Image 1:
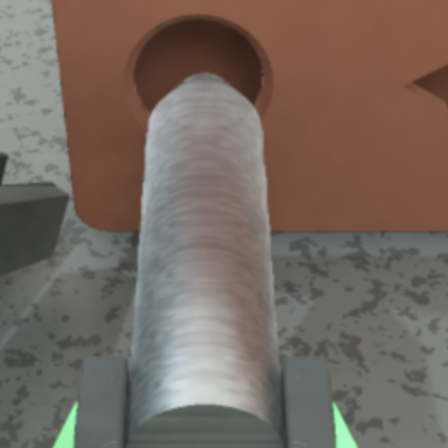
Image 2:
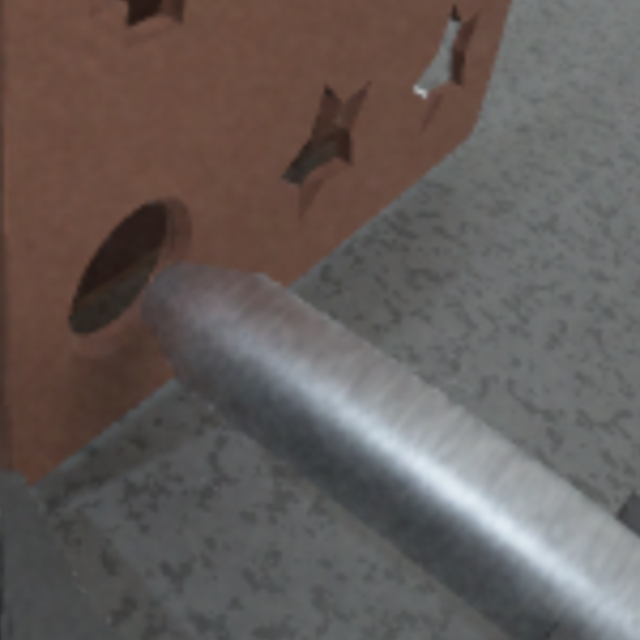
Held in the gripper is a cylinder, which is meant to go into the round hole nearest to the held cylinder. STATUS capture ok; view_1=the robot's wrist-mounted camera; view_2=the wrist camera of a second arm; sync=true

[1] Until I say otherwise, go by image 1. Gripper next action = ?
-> It's lined up and straight, so slide it straight in.
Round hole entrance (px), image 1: (198, 86)
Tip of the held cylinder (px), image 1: (204, 99)
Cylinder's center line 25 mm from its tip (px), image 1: (204, 168)
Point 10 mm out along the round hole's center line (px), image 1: (198, 111)
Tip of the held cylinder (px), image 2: (163, 291)
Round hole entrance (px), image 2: (133, 279)
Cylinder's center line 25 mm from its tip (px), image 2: (279, 370)
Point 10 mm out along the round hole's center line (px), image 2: (176, 308)
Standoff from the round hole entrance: 5.8 mm
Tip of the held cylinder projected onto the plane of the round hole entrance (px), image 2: (138, 274)
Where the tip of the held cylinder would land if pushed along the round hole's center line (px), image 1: (204, 84)
